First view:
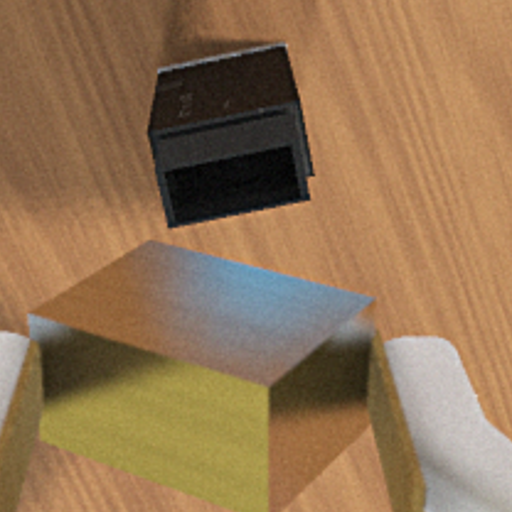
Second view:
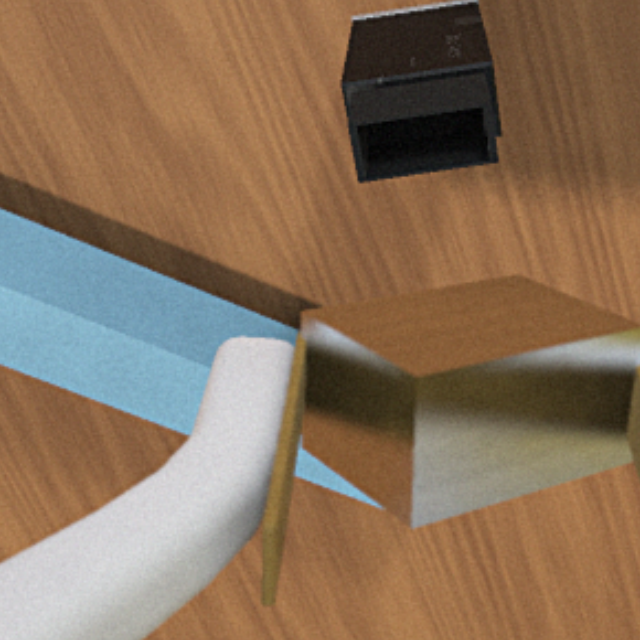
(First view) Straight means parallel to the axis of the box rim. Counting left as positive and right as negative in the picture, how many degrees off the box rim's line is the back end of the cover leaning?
34°
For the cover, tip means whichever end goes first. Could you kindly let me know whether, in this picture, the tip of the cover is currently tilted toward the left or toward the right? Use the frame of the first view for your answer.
The tip is tilted toward the right.
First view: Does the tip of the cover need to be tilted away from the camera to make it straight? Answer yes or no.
yes
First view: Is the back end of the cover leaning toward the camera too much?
No
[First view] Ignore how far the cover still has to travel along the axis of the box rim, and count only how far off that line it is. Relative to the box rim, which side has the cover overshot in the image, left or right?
Right
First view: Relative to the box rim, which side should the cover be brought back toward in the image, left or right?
Left
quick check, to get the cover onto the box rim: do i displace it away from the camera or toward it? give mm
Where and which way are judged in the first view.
away from the camera, 2.7 mm
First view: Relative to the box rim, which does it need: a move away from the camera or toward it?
away
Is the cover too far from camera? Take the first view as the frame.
No
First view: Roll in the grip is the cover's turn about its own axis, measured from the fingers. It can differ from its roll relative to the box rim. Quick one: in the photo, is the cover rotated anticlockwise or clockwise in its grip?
It's rotated anticlockwise in its grip.
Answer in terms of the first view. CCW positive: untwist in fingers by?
-2°
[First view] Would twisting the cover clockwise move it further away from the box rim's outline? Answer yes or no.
Yes
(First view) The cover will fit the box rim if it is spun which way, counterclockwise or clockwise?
counterclockwise
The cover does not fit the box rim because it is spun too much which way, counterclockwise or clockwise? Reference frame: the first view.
clockwise
